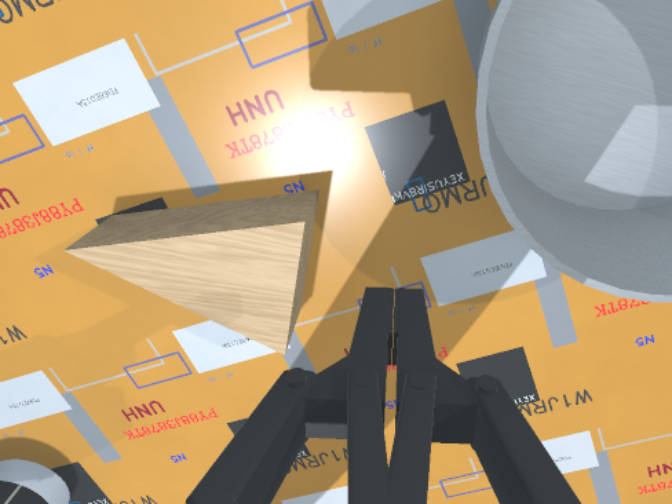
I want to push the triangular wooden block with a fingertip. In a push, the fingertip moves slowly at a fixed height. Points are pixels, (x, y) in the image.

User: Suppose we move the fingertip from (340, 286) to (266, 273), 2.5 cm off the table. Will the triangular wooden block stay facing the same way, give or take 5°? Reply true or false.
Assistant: true
